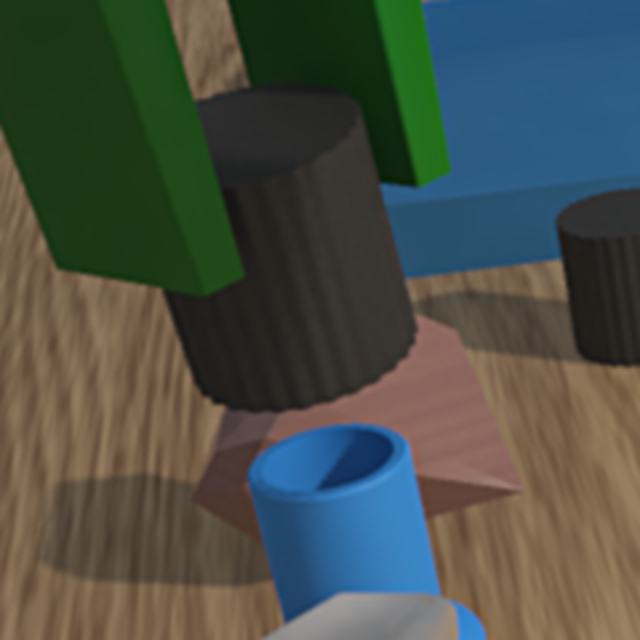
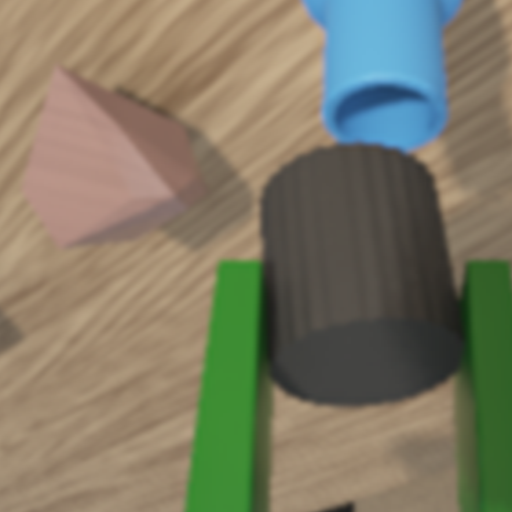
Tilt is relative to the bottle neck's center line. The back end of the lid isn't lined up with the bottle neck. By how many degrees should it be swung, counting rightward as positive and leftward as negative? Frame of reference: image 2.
-6°
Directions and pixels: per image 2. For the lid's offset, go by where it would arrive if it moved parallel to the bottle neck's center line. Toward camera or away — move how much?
5 mm toward the camera.
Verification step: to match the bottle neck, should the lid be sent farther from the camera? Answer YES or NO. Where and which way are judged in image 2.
NO
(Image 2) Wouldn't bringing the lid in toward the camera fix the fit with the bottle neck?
Yes
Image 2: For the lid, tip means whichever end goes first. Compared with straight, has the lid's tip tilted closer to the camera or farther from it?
Farther from the camera.
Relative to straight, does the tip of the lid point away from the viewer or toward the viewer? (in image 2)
away
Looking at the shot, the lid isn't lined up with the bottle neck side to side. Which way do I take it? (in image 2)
Right
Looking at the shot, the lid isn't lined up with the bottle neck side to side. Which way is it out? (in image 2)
Left
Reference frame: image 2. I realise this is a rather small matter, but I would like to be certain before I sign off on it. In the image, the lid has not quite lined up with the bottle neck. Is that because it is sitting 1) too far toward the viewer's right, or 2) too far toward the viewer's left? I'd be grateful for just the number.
2
